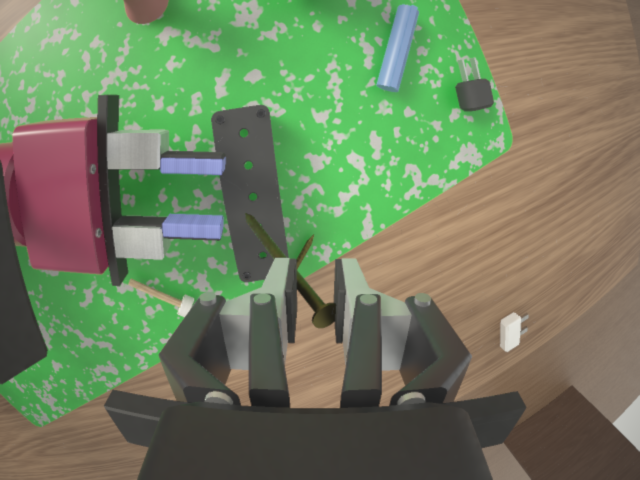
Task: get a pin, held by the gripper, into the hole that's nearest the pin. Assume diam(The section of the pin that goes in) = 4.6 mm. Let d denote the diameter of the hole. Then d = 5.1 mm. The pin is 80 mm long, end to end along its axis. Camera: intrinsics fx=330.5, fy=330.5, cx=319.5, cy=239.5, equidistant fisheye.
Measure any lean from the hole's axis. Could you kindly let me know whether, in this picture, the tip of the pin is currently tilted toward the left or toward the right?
The tip is tilted toward the left.
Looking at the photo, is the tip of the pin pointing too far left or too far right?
It's pointing too far left.
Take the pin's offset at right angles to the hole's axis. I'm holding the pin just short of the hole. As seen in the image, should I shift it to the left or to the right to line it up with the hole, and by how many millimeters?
To the right, 4.3 mm
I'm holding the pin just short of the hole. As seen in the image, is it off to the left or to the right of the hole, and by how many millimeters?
To the left, 4.3 mm
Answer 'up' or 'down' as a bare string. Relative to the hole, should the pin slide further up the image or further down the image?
down
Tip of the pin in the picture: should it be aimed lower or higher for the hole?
lower
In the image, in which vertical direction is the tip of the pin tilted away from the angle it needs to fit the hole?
Up
